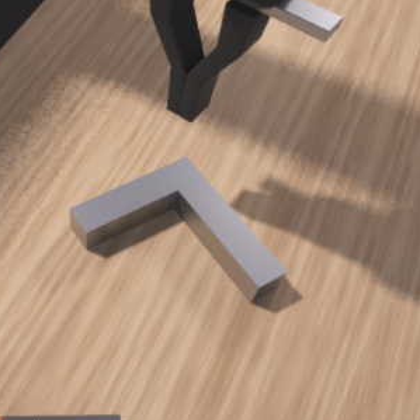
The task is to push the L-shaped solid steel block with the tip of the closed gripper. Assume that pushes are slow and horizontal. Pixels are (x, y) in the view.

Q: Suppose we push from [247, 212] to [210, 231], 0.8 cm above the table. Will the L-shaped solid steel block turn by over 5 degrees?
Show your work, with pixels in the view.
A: In the view, it goes mostly left.
The center of mass is at [179, 219].
The push's line passes below the center of mass.
Pushing left, below the center of mass, turns it clockwise.
Answer: Yes.
